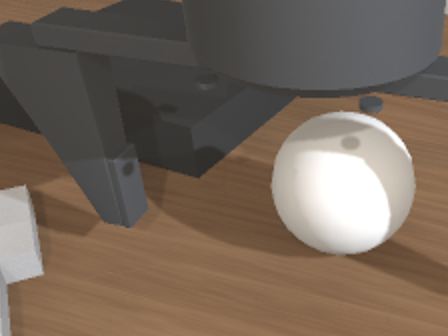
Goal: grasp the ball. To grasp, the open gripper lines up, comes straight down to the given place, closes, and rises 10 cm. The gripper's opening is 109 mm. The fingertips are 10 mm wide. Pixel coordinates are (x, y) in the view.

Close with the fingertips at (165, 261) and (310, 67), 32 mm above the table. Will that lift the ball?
No
